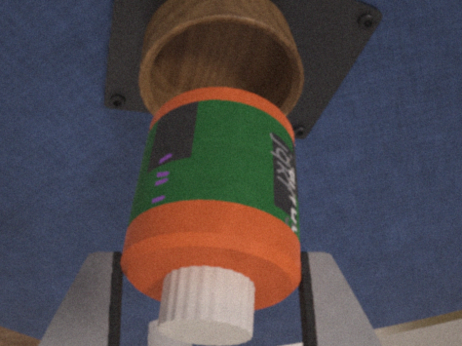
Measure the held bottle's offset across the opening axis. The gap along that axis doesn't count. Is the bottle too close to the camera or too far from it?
Too far
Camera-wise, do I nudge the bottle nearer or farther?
nearer
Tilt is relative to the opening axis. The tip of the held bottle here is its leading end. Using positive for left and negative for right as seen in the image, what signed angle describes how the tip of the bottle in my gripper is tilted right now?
-6°
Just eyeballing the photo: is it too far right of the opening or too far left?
It's too far left.
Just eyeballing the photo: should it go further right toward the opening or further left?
It should go further right.
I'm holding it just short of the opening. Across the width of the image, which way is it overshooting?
To the left.
